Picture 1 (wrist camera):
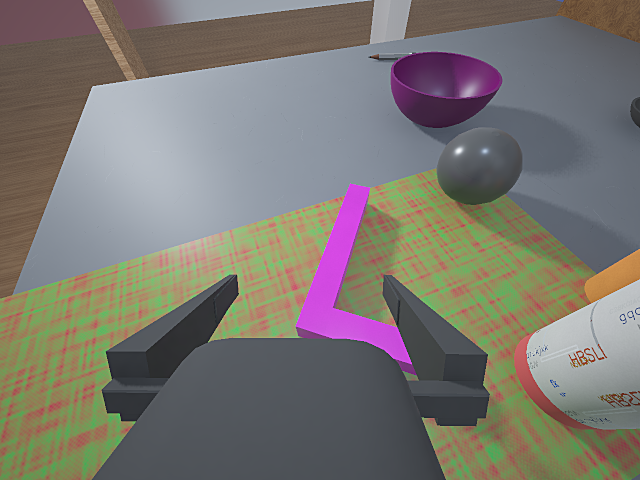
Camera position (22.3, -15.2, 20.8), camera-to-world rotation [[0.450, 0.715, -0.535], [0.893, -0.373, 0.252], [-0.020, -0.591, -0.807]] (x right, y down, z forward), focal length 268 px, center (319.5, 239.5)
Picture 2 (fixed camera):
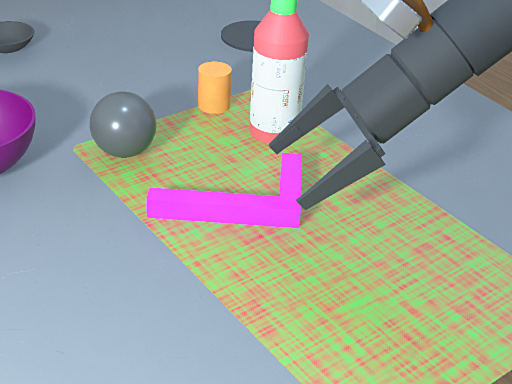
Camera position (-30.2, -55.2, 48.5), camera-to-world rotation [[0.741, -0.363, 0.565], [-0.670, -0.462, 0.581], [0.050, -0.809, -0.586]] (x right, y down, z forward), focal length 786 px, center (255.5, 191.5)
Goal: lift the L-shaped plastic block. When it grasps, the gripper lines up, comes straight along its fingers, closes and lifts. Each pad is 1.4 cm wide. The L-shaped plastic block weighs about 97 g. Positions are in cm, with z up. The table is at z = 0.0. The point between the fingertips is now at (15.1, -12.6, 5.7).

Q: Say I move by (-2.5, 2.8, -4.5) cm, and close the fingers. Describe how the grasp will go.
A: It's held firmly, and lifts cleanly.

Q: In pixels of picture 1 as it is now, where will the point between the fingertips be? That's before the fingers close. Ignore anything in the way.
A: (330, 271)

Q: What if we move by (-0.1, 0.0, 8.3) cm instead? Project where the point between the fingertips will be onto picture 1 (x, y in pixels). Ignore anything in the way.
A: (298, 181)

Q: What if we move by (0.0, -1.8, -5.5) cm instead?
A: (292, 327)
